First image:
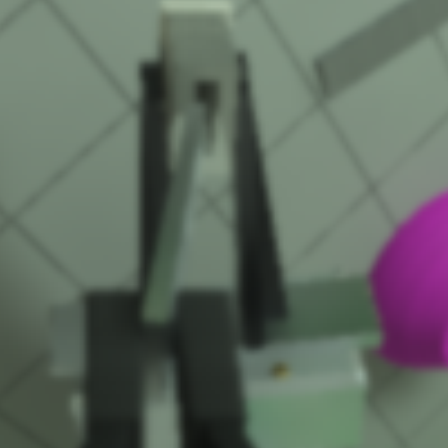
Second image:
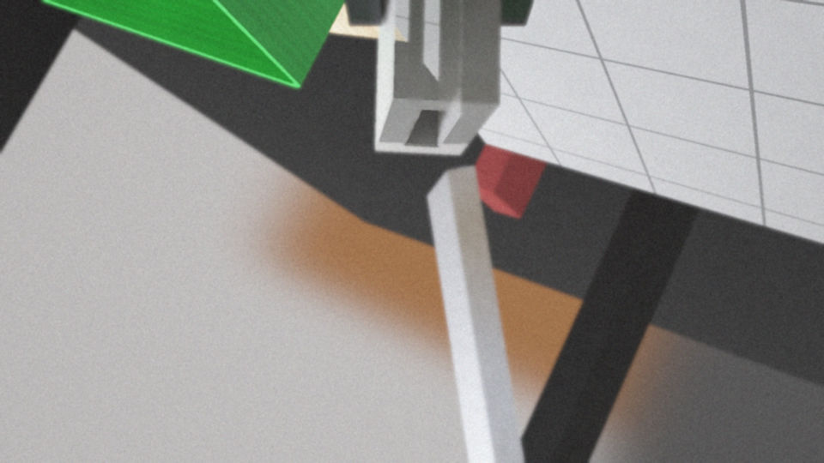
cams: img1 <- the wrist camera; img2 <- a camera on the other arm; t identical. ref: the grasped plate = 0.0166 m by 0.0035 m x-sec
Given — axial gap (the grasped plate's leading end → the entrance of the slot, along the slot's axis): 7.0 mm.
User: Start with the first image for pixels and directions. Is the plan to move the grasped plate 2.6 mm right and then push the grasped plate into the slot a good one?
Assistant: Not yet. Swing the grasped plate's rear end 10 deg right, pivoting on its tip. Then make that move, and push it straight in.
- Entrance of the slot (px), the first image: [204, 120]
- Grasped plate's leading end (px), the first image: [195, 139]
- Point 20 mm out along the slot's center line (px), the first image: [214, 170]
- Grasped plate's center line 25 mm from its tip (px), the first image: [182, 206]
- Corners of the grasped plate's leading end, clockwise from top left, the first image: [188, 102], [206, 103], [201, 174], [184, 173]
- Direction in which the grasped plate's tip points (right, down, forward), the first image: [0.14, -0.52, 0.84]
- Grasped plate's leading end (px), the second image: [449, 181]
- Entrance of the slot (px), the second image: [430, 130]
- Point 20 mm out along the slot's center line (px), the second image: [427, 278]
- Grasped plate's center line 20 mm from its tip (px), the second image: [473, 330]
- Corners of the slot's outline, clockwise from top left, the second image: [422, 110], [459, 112], [437, 147], [405, 145]
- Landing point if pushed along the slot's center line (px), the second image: [449, 130]
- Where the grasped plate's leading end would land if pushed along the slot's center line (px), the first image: [192, 122]
